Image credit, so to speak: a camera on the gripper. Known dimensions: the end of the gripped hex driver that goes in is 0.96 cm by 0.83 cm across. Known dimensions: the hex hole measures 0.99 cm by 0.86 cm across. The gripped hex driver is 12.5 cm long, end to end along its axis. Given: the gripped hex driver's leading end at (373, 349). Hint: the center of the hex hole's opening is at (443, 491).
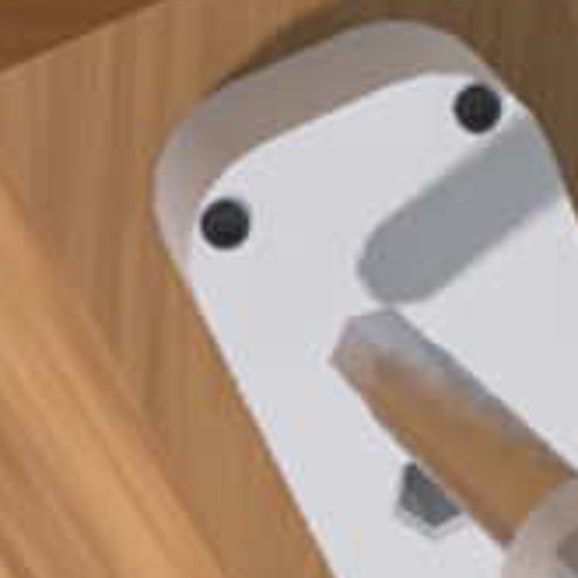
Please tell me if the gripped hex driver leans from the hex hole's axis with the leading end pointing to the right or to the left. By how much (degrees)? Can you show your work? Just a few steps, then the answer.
Leading end at (373, 349)
30 mm back along its center line: (502, 474)
If it were straight, that would be at (464, 490)
The difference has a component of 40.0 px to the right
At about 11.13 px/mm, that's 40.0 / 11.13 = 3.6 mm
Its rear end leans asin(3.6 / 30) = 7° that way, so its leading end points to the left
=> 7° left
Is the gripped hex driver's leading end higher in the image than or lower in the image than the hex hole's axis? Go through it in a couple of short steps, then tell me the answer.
Leading end at (373, 349), hex hole at (443, 491)
Gap along the axis ≈ 9.5 mm
Pushed straight in, it lands at (347, 310)
Its miss has a component of 196.0 px toward the top of the picture
Scale that way ≈ 8.78 px/mm
Offset = 196.0 / 8.78 = 22.3 mm
=> Higher
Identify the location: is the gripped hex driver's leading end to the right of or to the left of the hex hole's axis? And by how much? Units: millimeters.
7.9 mm left
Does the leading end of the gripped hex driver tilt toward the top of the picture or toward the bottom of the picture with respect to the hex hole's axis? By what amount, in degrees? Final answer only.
1° down
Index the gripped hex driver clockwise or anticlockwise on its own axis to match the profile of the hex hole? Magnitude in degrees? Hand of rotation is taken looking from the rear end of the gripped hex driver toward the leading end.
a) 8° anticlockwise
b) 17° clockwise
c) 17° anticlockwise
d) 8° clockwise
c
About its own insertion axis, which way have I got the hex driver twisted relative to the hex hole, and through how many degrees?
Clockwise, through 17 degrees.
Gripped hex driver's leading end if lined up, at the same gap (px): (470, 532)
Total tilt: 7°
